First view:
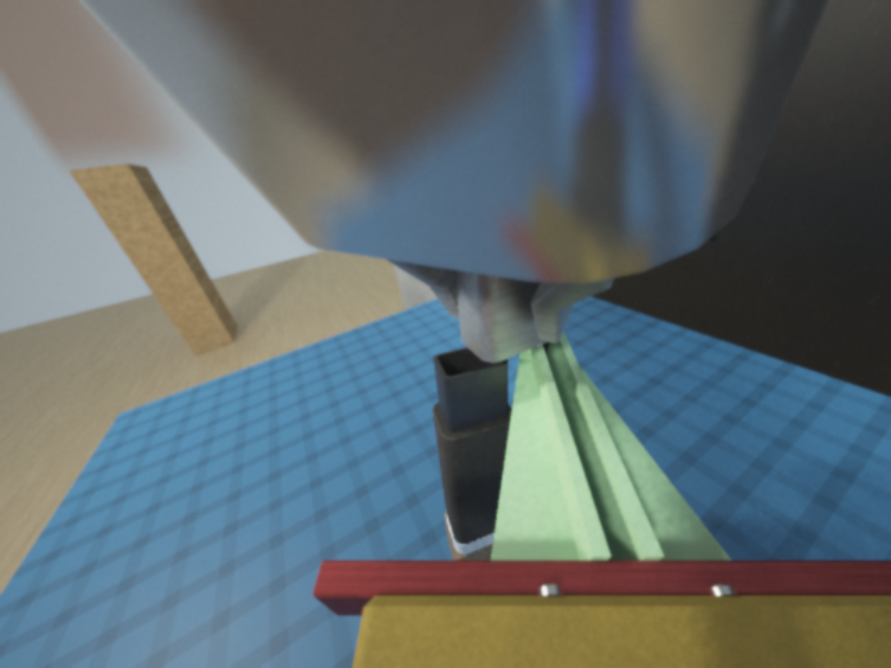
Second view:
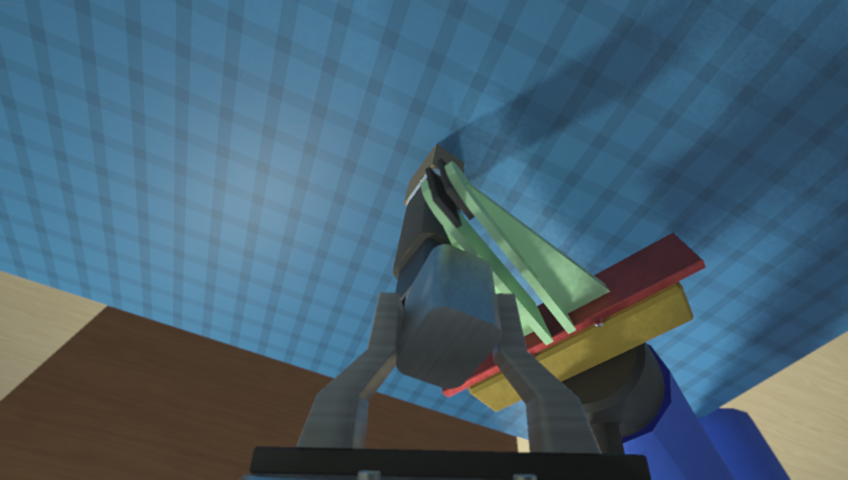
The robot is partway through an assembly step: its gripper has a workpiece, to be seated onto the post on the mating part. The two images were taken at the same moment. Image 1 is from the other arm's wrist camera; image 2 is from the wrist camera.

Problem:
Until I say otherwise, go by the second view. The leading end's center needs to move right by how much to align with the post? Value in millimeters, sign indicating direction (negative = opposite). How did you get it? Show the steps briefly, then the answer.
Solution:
Leading end at (447,284), post at (424,301)
Gap along the axis ≈ 5.3 mm
Pushed straight on, it lands at (447,275)
Its miss has a component of 22.0 px right
Scale that way ≈ 2.7 px/mm
Offset = 22.0 / 2.7 = 8.1 mm
Answer: -8.1
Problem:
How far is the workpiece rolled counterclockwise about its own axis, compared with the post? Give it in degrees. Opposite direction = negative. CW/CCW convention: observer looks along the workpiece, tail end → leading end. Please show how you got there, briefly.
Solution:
Across its leading end, its midline runs from (419,272) to (475,295)
Matched to the post, that would run from (421,268) to (472,298)
So it's rolled about 9° counterclockwise
Answer: 9
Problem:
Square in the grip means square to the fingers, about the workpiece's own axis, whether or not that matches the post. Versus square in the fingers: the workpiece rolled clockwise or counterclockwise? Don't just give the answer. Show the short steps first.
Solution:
Across its leading end, its midline runs from (419,272) to (475,295)
Square in the fingers, that would run from (416,283) to (479,284)
So it's rolled about 27° clockwise
Answer: clockwise
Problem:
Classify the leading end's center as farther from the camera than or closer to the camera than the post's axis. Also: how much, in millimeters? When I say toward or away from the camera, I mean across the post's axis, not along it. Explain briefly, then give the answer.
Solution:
The second view: leading end at (447,284), post at (424,301)
The first view: leading end at (507,337), post at (469,359)
Let g be the gap along the axis, d the offset away from the second view's camera, and s the offset to the right in the second view
s ≈ 8.2 mm
In the second view it looks -6.5 mm out along the axis: 0.64 g + 0.77 d - 0.03 s = -6.5
In the first view it looks 7.0 mm out along the axis: 0.83 g - 0.44 d - 0.34 s = 7.0
Solving: g = 5.2 mm, d = -12.4 mm
Answer: 12.4 mm closer
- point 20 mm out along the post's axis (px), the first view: (467,308)
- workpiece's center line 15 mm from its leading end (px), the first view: (506,300)
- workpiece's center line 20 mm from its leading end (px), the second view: (447,325)
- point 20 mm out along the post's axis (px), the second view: (421,339)
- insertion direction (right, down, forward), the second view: [0.03, -0.52, 0.85]
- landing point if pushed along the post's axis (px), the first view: (506,350)
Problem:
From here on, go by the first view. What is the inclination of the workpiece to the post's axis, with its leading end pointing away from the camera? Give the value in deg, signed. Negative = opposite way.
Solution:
1
